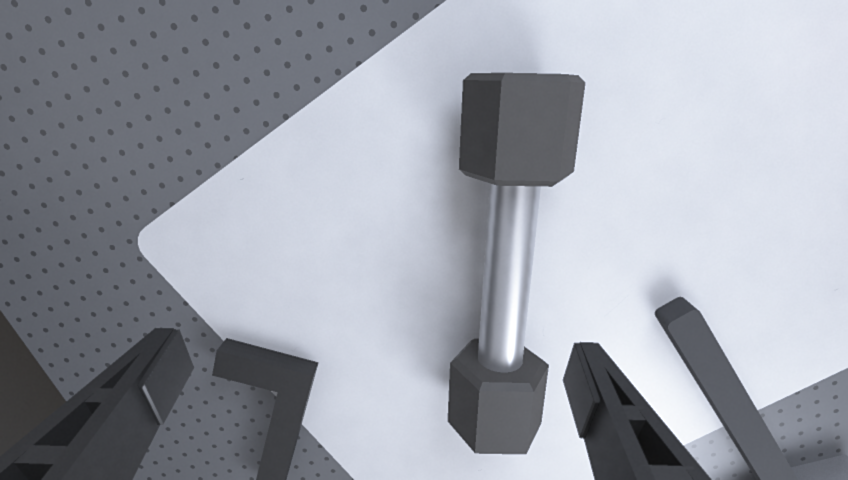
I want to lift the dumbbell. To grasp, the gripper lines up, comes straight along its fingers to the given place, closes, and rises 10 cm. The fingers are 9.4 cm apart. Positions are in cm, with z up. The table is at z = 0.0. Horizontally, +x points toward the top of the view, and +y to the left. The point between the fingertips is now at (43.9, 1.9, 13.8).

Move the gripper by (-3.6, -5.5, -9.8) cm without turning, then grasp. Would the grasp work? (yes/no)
no

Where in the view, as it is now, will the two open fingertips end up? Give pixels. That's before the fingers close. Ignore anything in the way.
(418, 299) and (615, 306)
